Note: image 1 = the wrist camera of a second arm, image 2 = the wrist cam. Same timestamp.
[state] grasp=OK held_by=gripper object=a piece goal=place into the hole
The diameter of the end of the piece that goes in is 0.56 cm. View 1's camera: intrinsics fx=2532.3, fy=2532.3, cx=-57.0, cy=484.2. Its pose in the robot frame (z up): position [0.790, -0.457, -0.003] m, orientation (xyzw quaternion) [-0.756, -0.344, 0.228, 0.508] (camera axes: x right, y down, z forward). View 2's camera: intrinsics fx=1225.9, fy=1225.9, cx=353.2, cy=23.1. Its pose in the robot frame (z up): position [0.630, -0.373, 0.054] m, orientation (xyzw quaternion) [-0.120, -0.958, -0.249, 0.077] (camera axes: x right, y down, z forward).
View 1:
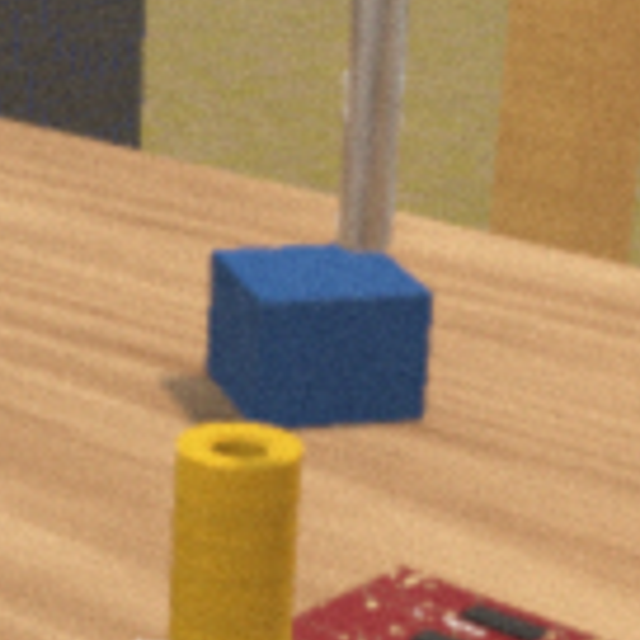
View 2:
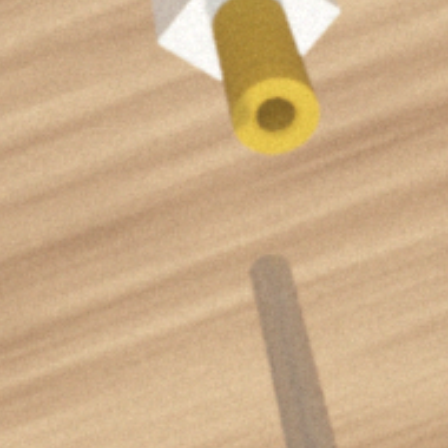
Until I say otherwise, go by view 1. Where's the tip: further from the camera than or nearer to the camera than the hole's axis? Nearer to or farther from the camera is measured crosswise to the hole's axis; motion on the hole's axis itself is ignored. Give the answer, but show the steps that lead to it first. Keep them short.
View 1: tip at (363,244), hole at (239,445)
View 2: tip at (269,269), hole at (276,116)
Let g be the gap along the axis, d the offset away from view 1's camera, and s the offset to the right in view 1
s ≈ 11.3 mm
In view 1 it looks 20.7 mm out along the axis: 0.93 g + 0.36 d - 0.01 s = 20.7
In view 2 it looks -6.6 mm across the axis (right is positive): 0.64 d - 0.77 s = -6.6
Solving: g = 21.1 mm, d = 3.3 mm
Answer: further
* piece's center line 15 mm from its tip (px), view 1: (374,97)
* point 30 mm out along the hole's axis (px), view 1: (254,161)
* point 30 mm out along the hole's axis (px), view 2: (312,242)
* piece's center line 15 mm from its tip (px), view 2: (287,345)
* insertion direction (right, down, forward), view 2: [-0.21, -0.46, 0.86]
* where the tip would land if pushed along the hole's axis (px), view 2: (249,181)
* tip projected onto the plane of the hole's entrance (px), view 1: (350,440)
